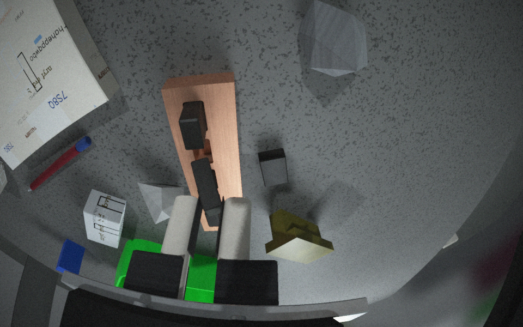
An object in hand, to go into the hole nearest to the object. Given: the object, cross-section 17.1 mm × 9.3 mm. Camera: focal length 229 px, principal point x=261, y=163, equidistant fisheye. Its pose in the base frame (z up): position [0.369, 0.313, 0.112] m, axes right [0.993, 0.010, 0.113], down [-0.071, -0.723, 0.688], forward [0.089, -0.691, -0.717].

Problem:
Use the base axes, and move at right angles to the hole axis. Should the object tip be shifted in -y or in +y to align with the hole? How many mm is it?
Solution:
-y, 1.0 mm
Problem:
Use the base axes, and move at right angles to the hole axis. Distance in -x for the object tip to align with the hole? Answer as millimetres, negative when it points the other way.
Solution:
0.4
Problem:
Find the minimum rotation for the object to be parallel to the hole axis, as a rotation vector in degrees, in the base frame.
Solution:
[-25, -15, 0]
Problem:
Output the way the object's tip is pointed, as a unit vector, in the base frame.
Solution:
[-0.25, 0.41, -0.88]
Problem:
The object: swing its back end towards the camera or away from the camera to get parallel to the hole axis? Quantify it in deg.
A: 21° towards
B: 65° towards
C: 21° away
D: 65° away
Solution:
A
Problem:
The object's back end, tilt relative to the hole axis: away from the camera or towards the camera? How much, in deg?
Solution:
away, 21°
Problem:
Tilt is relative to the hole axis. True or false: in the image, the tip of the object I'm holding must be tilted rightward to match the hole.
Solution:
True
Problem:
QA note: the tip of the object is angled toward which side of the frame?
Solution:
Left
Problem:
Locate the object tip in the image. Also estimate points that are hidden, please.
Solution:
x=201, y=165
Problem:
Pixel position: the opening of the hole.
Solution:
x=202, y=152
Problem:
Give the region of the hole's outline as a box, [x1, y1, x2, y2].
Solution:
[190, 138, 213, 164]
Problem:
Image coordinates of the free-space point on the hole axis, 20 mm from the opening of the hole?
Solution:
x=199, y=178
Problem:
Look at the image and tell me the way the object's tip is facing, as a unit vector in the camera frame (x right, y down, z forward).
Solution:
[-0.34, -0.88, 0.32]
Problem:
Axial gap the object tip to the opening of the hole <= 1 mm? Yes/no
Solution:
no
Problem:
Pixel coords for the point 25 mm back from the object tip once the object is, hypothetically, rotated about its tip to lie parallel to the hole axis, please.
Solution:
x=197, y=203
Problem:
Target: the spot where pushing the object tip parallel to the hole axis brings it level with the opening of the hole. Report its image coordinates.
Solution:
x=202, y=150
